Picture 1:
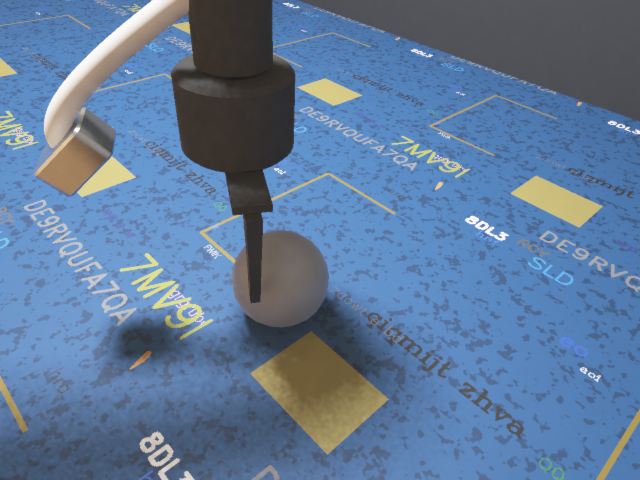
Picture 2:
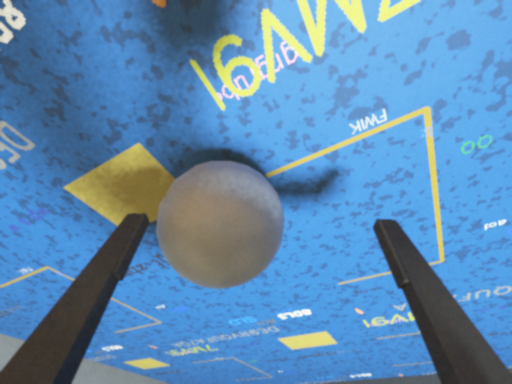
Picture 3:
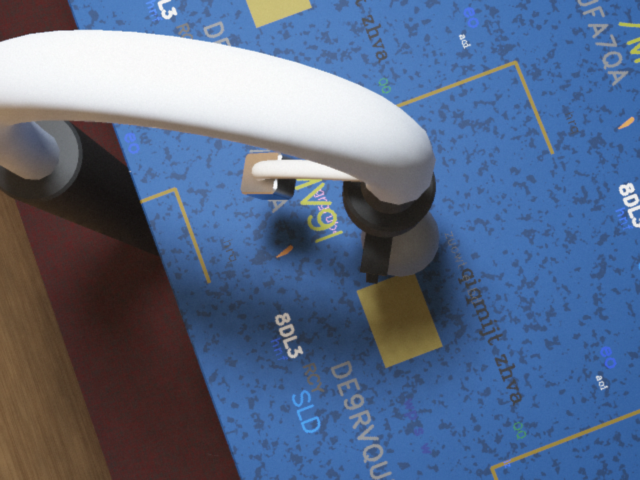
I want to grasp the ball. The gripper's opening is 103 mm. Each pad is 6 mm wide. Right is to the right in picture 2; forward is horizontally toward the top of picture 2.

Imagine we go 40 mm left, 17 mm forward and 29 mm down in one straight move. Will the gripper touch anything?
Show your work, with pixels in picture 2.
Path of the gripper's tip: (260, 219) to (181, 151)
Height above the table: 53 mm to 24 mm
Nothing is in the way.
Answer: No.
